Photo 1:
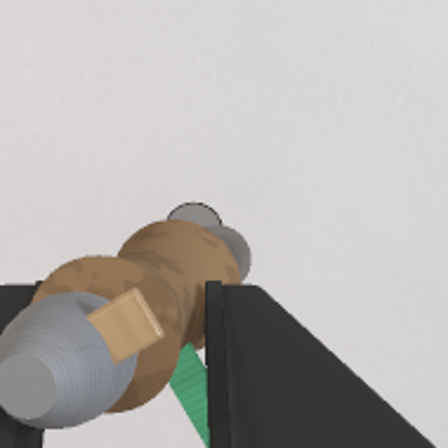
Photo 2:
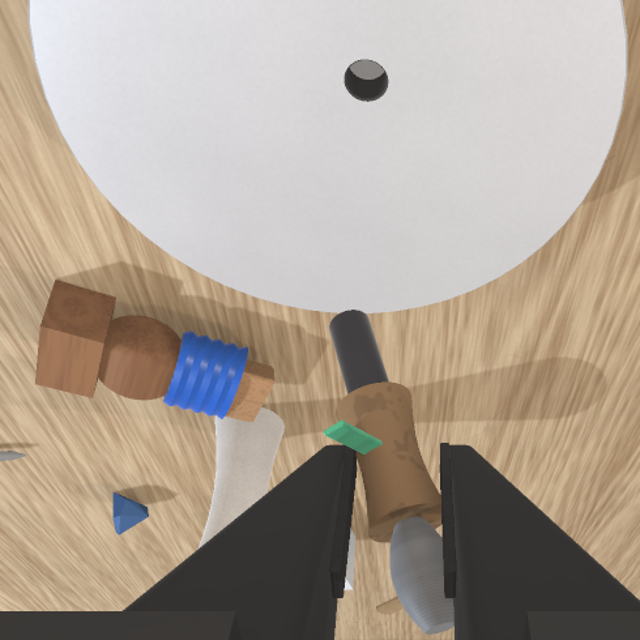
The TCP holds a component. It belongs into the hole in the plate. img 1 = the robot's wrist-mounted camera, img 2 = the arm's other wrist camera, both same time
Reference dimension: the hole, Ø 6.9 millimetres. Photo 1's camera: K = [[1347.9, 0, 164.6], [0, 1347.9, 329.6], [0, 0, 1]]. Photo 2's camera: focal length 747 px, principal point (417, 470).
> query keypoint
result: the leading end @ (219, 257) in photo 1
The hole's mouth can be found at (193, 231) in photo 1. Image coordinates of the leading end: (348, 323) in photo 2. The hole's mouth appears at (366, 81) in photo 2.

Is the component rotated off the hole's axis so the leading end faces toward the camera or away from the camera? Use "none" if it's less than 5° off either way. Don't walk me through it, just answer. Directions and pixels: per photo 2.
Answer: none
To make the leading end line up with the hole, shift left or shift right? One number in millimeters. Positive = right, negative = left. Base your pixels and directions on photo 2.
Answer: 0.5
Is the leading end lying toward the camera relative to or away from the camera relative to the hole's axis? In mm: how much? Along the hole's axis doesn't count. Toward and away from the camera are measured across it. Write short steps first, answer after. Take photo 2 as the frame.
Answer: Leading end at (348, 323), hole at (366, 81)
Gap along the axis ≈ 47.7 mm
Pushed straight in, it lands at (361, 118)
Its miss has a component of 37.5 px away from the camera
Scale that way ≈ 5.3 px/mm
Offset = 37.5 / 5.3 = 7.1 mm
Answer: Away, 7.1 mm
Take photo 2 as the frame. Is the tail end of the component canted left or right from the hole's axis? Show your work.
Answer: Leading end at (348, 323)
30 mm back along its center line: (402, 502)
If it were straight, that would be at (337, 505)
The difference has a component of 64.9 px right
At about 7.85 px/mm, that's 64.9 / 7.85 = 8.3 mm
Its tail end leans asin(8.3 / 30) = 16° that way, so its leading end points left
Answer: Right
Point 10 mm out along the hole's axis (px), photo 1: (195, 248)
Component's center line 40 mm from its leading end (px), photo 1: (67, 358)
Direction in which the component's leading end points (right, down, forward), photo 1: [0.27, -0.21, 0.94]
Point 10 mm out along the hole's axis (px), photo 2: (364, 117)
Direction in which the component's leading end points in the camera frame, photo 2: [-0.27, -0.86, 0.44]
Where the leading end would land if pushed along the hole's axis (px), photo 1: (204, 176)
